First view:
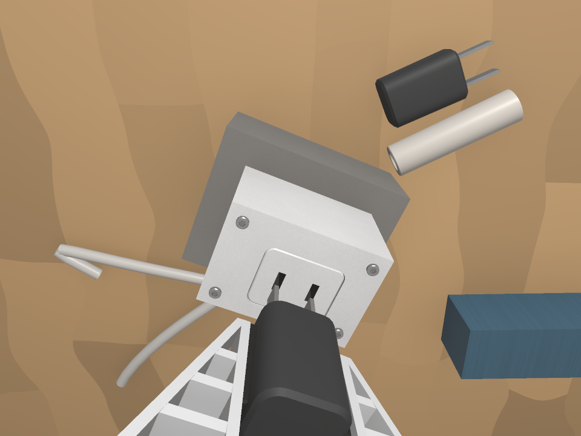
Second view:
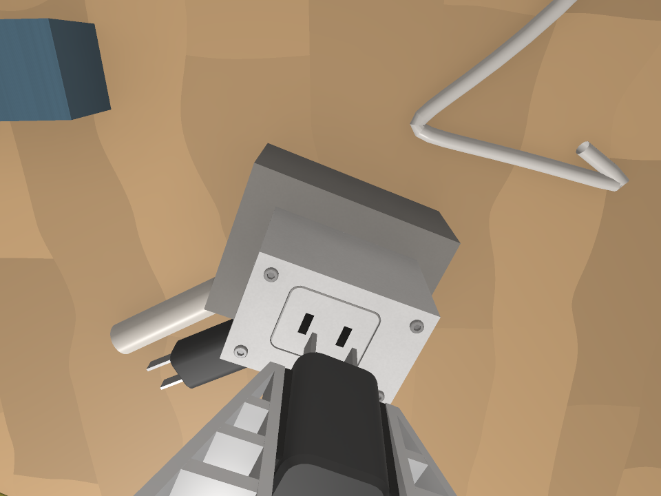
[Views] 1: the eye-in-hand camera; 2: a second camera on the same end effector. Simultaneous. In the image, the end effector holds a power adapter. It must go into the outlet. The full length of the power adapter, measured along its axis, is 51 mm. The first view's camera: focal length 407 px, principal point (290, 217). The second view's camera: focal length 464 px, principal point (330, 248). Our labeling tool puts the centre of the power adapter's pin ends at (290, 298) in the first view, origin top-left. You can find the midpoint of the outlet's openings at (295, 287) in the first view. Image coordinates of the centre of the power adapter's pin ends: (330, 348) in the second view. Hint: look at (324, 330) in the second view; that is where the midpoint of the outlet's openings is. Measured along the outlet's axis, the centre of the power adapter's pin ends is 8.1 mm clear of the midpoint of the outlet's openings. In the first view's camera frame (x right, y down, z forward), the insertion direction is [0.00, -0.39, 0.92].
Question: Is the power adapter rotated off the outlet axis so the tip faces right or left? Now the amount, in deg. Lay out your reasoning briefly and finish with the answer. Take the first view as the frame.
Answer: Tip at (290, 298)
50 mm back along its center line: (294, 427)
If it were straight, that would be at (290, 428)
The difference has a component of 4.3 px right
At about 4.54 px/mm, that's 4.3 / 4.54 = 0.9 mm
Its tail end leans asin(0.9 / 50) = 1° that way, so its tip points left
Answer: 1 degree left

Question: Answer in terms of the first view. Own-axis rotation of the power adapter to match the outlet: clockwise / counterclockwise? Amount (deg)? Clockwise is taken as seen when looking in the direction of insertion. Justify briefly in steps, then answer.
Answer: Across its tip, its midline runs from (271, 291) to (309, 305)
Matched to the outlet, that would run from (270, 292) to (310, 305)
So it's rolled about 2° clockwise
Answer: 2 degrees counterclockwise
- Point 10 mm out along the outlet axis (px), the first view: (295, 304)
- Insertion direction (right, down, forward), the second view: [0.00, -0.39, 0.92]
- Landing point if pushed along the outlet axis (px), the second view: (330, 332)
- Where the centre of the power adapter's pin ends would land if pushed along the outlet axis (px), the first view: (290, 285)
